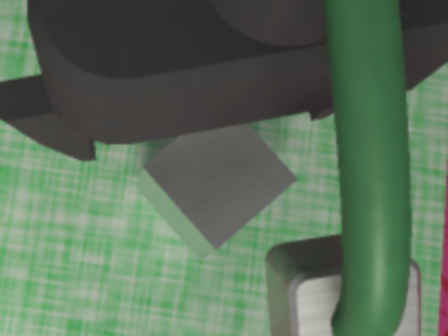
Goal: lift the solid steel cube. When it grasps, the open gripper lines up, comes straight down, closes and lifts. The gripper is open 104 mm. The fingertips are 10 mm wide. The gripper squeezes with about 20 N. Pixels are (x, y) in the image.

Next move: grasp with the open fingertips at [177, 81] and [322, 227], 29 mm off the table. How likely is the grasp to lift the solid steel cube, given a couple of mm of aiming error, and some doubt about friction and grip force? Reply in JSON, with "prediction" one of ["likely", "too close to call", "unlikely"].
{"prediction": "too close to call"}
